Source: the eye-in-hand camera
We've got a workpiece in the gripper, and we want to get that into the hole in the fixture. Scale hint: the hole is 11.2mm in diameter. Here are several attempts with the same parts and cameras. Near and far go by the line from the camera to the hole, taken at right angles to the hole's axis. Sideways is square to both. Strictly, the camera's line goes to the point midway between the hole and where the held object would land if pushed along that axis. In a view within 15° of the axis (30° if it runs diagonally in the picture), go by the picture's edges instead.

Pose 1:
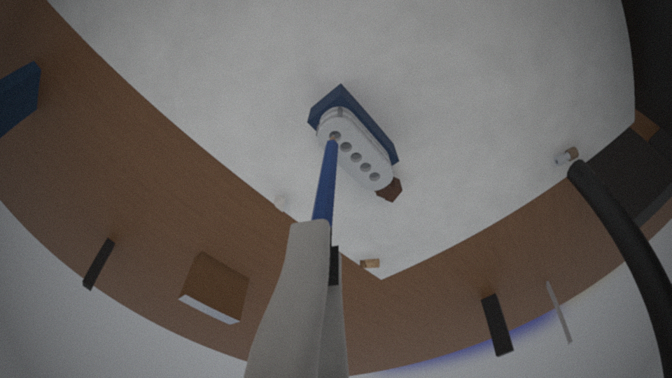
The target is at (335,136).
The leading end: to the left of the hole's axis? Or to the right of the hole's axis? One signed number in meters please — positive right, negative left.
-0.0018
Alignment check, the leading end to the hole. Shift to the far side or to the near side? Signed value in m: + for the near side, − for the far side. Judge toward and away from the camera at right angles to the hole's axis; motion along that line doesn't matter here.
-0.0032
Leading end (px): (333,135)
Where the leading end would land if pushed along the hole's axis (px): (333,133)
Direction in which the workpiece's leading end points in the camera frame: [0.04, -0.52, 0.86]

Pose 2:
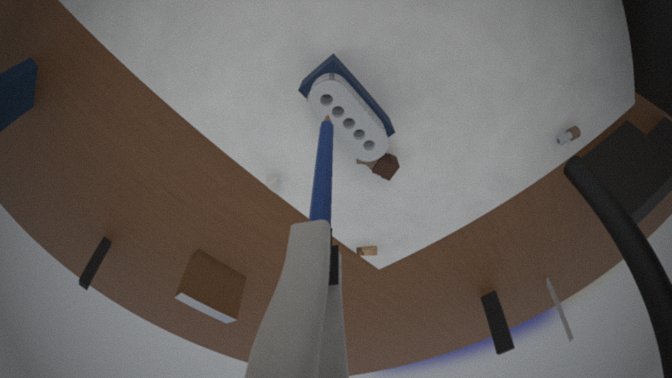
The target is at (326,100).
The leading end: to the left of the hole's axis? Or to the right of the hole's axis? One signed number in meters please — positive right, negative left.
0.0022
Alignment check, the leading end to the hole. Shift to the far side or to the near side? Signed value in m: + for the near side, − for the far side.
0.0097
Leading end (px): (327,114)
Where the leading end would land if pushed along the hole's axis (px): (328,110)
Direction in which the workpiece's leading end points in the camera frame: [0.00, -0.63, 0.77]

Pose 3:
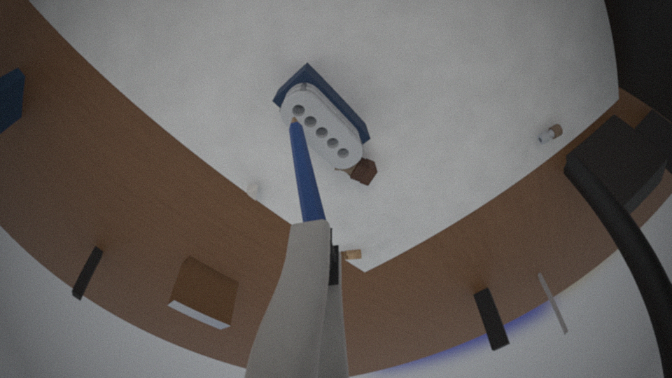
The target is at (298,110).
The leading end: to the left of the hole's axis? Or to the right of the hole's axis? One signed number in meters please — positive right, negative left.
-0.0032
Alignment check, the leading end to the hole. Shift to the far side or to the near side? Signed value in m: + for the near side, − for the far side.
0.0019
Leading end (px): (293,116)
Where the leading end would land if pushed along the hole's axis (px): (294,111)
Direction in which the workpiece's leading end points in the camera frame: [-0.21, -0.62, 0.76]

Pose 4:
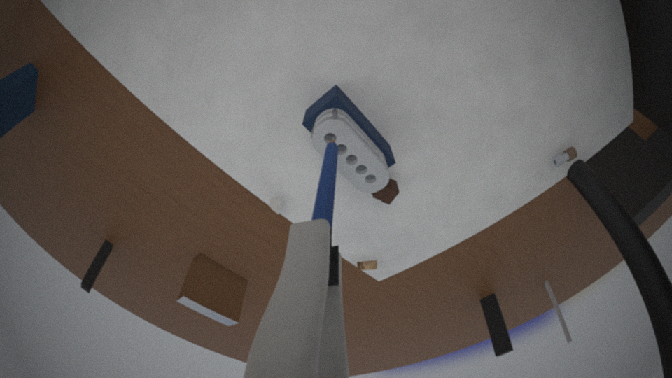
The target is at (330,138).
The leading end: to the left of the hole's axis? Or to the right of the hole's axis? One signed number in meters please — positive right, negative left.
0.0027
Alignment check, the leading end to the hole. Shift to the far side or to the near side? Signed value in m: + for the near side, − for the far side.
-0.0012
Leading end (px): (333,138)
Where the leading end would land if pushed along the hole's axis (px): (333,137)
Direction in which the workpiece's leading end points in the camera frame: [0.04, -0.50, 0.86]

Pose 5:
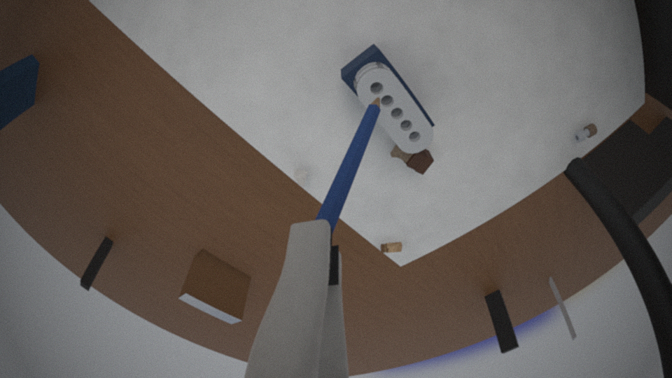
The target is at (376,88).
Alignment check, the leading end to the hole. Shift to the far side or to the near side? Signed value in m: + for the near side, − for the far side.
0.0020
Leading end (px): (379,95)
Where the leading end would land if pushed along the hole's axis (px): (377,90)
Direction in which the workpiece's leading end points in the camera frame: [0.31, -0.71, 0.63]

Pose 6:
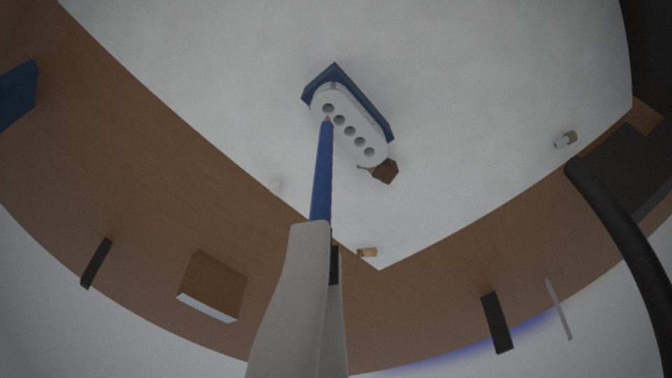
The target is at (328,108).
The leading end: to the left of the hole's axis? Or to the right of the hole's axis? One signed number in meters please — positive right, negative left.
0.0000
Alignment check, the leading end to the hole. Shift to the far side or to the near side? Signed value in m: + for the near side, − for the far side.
0.0000
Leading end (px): (327,114)
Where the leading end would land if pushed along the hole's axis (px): (328,108)
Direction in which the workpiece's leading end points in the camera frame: [0.01, -0.63, 0.77]

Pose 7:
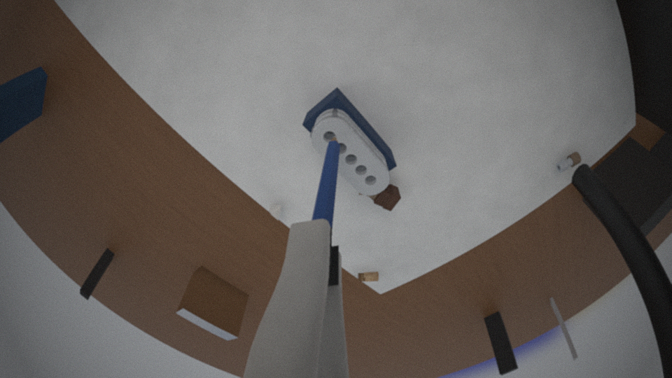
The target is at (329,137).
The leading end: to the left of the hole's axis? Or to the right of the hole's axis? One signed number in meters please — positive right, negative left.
0.0049
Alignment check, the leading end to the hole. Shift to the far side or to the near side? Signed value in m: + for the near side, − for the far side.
-0.0013
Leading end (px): (335,136)
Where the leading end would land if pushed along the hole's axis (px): (335,136)
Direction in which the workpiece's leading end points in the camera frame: [0.05, -0.51, 0.86]

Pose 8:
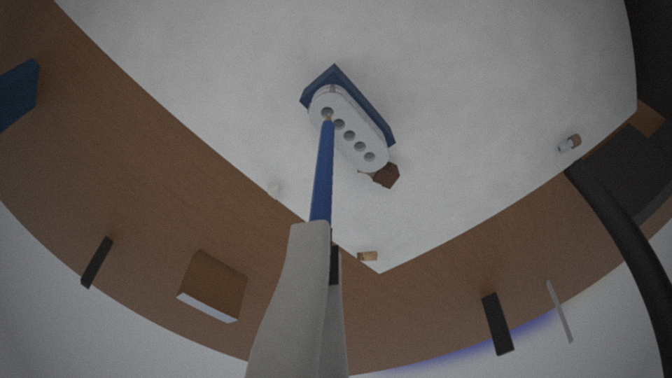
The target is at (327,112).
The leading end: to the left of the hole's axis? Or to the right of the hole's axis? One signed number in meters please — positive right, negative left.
0.0016
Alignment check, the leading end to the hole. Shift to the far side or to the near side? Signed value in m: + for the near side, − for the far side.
-0.0007
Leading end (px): (329,114)
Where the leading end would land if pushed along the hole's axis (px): (329,112)
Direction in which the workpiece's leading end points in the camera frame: [0.01, -0.64, 0.77]
